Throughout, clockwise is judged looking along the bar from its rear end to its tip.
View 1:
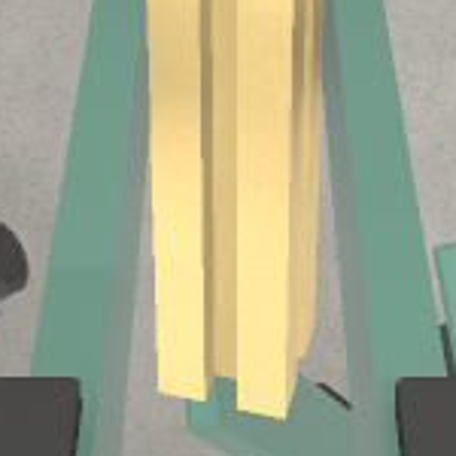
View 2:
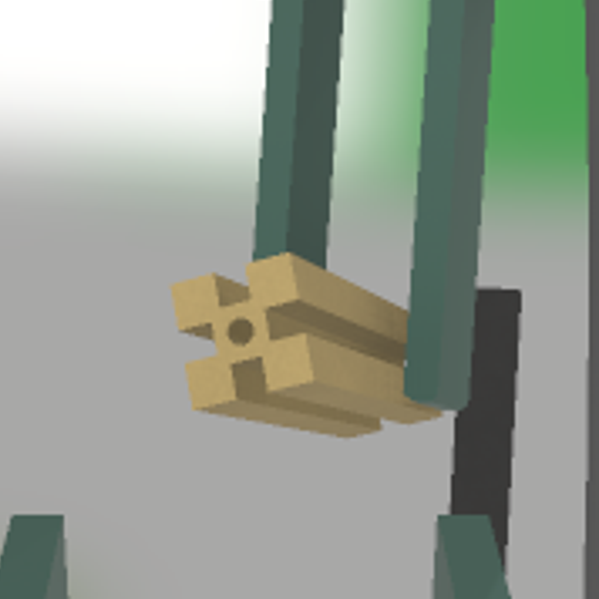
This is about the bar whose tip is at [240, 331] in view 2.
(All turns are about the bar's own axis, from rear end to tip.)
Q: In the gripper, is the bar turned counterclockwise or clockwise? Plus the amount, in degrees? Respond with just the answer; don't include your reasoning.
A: 16 degrees clockwise

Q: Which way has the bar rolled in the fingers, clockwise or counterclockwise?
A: clockwise
